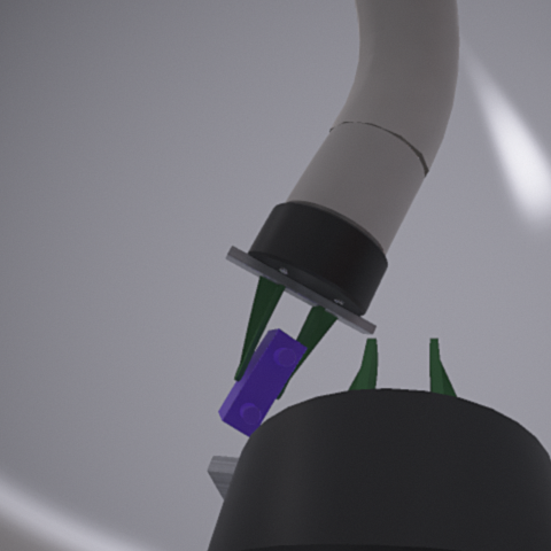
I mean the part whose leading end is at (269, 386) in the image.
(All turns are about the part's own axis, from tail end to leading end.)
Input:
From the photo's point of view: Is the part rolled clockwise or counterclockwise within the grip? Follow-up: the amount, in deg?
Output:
8.1 degrees clockwise
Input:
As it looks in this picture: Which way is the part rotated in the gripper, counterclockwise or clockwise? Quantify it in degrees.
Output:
8.1 degrees clockwise
